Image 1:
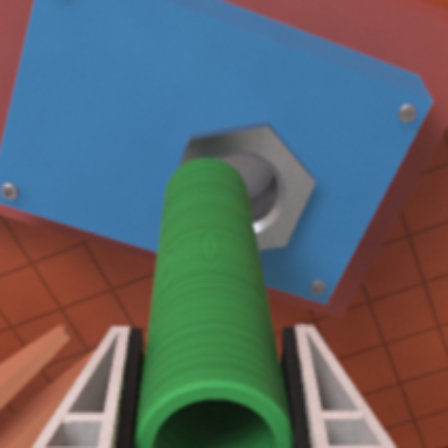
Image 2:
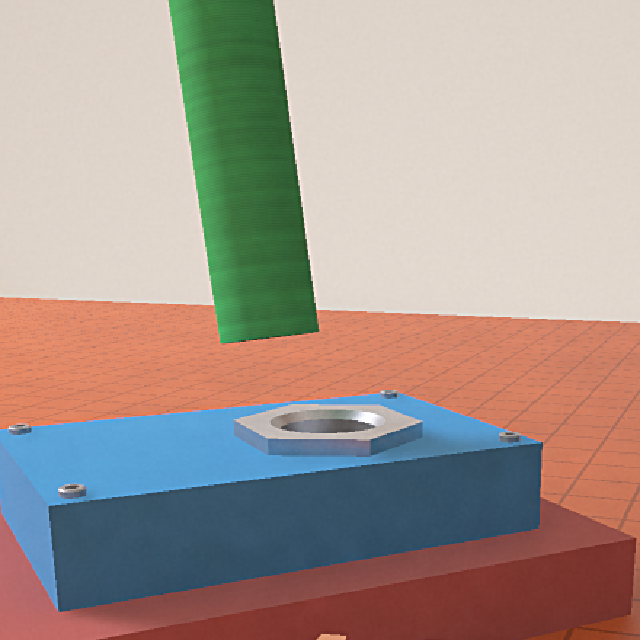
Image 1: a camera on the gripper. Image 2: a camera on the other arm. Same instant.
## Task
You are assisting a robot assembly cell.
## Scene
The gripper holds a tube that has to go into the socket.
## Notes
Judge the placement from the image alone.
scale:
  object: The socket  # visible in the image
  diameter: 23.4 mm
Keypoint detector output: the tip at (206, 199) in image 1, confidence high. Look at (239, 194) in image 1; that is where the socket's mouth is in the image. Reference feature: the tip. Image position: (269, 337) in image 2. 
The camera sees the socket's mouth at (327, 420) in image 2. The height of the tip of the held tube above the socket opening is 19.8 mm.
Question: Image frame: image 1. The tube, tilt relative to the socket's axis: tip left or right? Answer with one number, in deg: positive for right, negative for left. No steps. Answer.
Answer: -1
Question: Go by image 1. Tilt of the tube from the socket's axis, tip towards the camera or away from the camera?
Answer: Away
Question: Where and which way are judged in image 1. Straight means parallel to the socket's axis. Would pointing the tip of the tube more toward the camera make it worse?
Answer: No
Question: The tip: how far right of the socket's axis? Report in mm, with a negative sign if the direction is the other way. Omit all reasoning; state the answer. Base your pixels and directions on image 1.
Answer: -9.4
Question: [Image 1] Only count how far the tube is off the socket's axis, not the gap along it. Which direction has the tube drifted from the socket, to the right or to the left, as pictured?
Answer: It has drifted to the left.
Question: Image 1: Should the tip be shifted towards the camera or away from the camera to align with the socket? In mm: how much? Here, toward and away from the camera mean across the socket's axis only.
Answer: 8.9 mm away
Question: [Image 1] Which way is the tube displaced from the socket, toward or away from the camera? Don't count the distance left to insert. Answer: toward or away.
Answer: toward
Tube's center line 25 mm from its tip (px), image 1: (207, 229)
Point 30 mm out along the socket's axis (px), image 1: (242, 246)
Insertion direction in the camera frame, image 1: [-0.01, -0.60, 0.80]
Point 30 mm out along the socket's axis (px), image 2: (325, 292)
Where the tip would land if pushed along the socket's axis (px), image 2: (272, 422)
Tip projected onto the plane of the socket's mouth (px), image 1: (206, 168)
